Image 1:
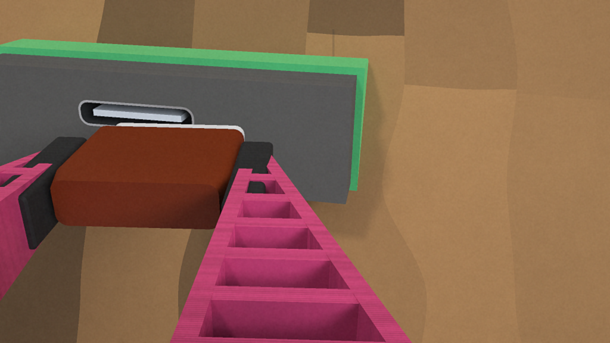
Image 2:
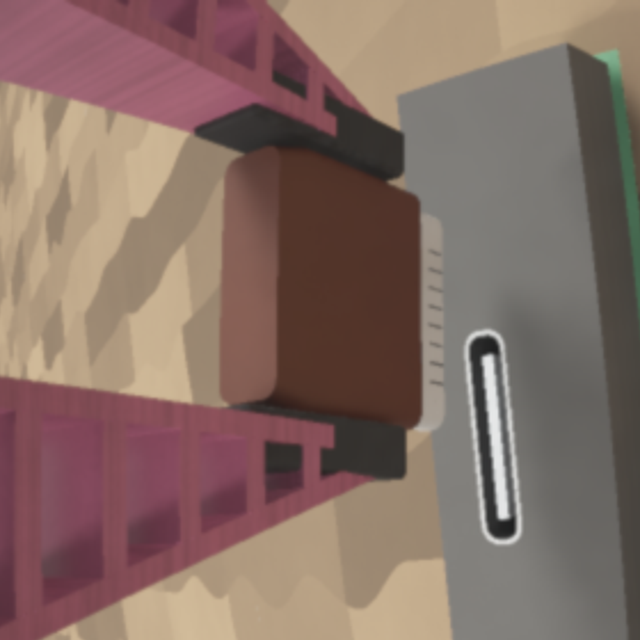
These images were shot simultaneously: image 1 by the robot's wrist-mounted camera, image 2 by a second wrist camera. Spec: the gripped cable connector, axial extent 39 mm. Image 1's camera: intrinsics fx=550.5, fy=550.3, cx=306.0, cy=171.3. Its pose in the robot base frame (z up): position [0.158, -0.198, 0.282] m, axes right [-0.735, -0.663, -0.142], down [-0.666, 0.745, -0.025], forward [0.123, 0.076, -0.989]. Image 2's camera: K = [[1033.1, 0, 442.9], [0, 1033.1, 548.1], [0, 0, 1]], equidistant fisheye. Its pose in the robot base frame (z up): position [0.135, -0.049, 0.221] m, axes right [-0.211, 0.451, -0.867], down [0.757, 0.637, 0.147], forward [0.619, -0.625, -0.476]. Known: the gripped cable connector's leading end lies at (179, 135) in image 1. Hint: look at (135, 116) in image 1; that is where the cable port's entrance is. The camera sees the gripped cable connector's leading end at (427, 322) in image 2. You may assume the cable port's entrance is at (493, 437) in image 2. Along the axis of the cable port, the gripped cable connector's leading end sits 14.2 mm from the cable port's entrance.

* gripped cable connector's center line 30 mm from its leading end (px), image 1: (148, 185)
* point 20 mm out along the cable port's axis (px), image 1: (101, 139)
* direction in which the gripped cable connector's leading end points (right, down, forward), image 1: [0.02, -0.42, 0.91]
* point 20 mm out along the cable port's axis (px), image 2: (421, 446)
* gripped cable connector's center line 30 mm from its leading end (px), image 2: (296, 285)
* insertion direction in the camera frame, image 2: [0.59, -0.16, 0.79]
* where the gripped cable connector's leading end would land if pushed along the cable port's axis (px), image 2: (478, 323)
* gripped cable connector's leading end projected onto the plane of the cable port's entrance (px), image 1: (198, 119)

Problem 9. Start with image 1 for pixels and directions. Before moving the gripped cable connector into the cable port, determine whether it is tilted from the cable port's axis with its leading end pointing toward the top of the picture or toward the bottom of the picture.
up

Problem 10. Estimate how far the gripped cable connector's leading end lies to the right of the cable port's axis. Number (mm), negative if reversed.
19.4

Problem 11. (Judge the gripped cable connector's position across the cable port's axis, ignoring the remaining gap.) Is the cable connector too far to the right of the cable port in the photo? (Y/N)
Y

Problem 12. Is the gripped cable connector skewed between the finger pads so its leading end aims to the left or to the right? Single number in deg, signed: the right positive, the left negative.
0

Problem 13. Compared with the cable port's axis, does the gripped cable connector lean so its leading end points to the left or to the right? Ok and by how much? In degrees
left, 9 degrees

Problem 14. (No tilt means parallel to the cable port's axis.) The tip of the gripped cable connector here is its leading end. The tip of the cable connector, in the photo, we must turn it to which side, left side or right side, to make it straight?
right

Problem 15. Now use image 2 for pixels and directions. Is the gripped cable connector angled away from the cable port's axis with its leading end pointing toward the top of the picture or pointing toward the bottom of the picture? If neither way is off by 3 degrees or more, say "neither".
down

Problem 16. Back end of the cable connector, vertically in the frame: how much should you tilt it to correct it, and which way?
9°, down
